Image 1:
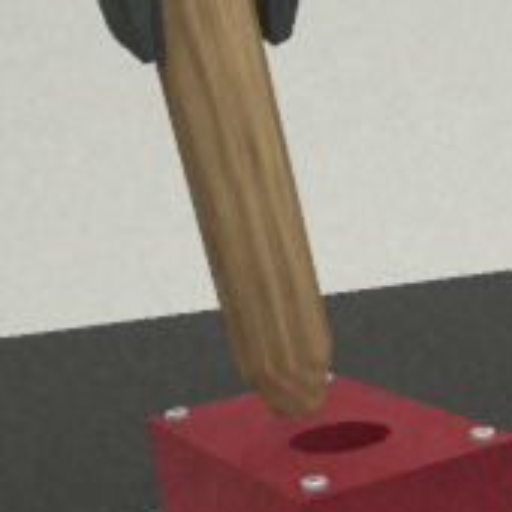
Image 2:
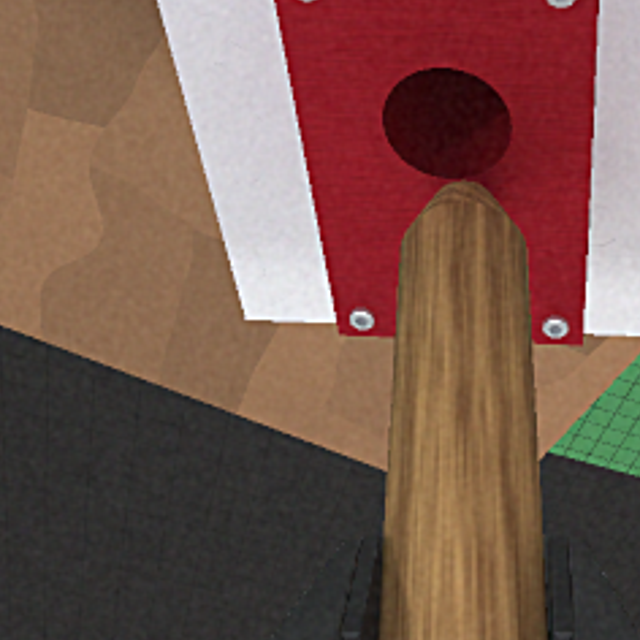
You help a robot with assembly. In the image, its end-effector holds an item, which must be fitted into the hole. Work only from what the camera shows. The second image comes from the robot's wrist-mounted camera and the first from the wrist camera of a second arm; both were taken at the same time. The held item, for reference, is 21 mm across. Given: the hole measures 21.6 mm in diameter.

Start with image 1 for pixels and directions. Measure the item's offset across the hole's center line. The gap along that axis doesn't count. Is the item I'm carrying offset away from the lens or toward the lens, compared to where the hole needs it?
It's offset away from the lens.
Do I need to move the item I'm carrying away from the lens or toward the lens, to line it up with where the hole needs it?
I need to move it toward the lens.
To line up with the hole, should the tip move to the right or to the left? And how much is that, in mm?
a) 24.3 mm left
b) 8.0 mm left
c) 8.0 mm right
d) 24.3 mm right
c
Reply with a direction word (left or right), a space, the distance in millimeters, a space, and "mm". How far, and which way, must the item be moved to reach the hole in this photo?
right 8.0 mm
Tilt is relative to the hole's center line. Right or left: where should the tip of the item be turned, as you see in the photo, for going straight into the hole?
left
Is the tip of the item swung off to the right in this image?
Yes.
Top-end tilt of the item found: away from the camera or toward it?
The top end is tilted 2.8° toward the camera.
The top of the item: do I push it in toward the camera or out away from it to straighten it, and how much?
Out away from the camera, 2.8 degrees
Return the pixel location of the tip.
(297, 409)
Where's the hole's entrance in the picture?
(339, 436)
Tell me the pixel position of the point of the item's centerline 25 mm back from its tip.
(270, 298)
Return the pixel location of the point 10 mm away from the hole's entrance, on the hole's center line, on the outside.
(333, 390)
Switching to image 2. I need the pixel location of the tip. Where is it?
(463, 206)
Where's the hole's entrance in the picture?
(447, 125)
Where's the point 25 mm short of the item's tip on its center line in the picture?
(463, 306)
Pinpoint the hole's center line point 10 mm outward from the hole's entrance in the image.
(439, 162)
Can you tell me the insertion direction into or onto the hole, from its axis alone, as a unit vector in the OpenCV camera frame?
[0.07, -0.76, 0.64]
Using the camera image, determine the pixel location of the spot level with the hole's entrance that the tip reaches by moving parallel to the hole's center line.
(466, 192)
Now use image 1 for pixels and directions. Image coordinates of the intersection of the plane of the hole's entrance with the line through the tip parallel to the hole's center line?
(300, 427)
